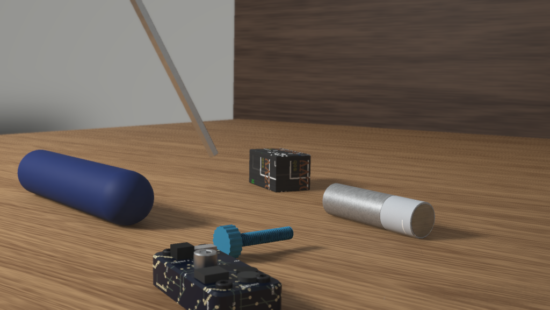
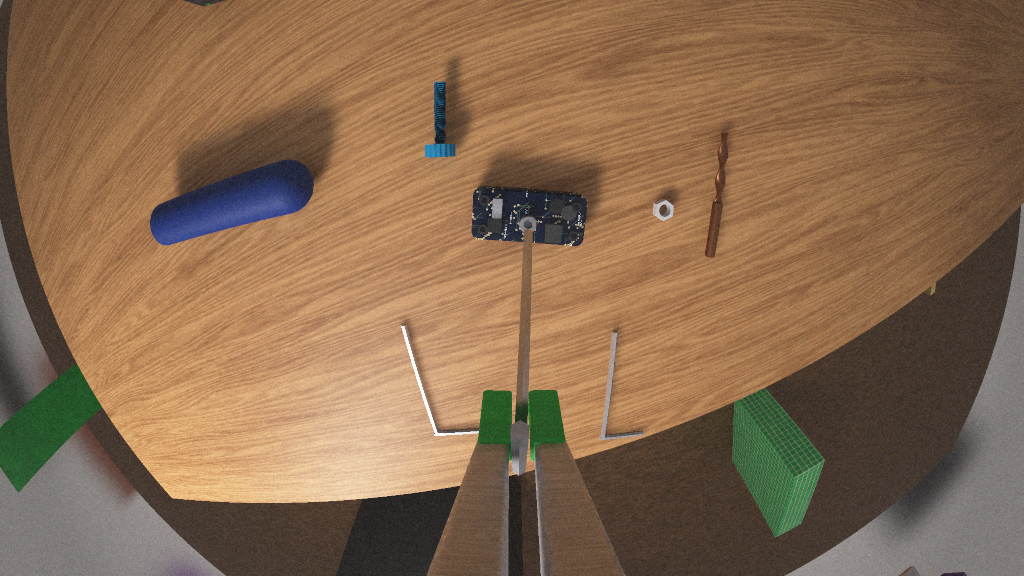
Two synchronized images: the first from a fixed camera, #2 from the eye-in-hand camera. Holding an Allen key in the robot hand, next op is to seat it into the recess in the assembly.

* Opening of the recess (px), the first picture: [205, 251]
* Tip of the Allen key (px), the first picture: [214, 154]
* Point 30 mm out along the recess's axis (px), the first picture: [206, 163]
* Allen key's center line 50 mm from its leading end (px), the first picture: [144, 18]
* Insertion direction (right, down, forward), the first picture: [-0.02, 0.99, 0.12]
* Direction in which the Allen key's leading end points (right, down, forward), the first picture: [0.40, 0.85, 0.34]
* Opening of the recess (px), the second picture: [528, 224]
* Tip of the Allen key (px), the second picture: [528, 232]
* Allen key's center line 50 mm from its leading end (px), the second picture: [524, 351]
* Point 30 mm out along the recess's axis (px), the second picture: [531, 240]
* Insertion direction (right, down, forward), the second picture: [0.00, -0.36, 0.93]
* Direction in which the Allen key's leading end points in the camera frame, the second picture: [0.05, -0.76, 0.65]
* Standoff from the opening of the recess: 32.7 mm
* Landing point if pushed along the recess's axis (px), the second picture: [525, 216]
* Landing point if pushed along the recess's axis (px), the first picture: [213, 249]
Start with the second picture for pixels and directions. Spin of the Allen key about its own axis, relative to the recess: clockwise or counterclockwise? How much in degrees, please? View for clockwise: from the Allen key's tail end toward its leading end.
Hard to tell from this view: probably between 1° clockwise and 29° counterclockwise. I'd look again from closer, or from another side.
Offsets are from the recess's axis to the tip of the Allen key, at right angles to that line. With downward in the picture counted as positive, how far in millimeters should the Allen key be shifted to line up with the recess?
+3.8 mm
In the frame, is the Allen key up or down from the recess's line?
It's up from the line in the frame.
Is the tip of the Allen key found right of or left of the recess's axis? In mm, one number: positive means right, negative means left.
-1.3
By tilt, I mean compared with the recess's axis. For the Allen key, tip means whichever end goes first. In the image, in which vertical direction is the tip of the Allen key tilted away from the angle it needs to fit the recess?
Up
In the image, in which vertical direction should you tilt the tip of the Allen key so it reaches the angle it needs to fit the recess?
Down
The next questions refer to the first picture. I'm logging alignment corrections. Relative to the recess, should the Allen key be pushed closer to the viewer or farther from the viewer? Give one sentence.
It should be pushed closer to the viewer.
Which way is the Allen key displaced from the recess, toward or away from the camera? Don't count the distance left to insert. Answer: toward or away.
away
